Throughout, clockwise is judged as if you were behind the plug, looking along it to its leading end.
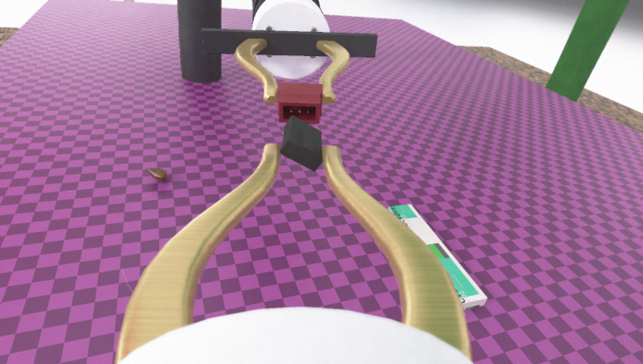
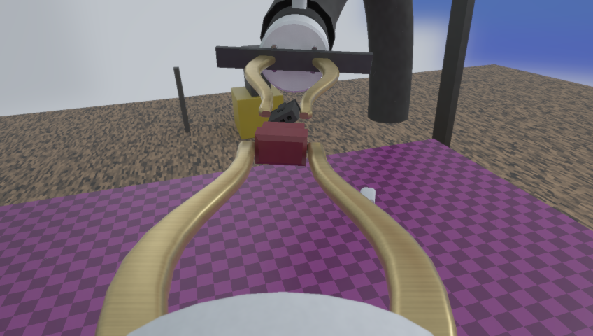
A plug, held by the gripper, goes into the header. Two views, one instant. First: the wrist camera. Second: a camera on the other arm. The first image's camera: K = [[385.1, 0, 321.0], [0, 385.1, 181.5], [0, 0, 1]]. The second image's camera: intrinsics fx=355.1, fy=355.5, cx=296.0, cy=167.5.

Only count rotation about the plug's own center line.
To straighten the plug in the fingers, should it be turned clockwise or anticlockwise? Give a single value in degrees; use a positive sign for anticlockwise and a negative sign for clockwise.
31
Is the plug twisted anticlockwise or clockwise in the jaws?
clockwise
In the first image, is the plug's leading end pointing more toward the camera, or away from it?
away
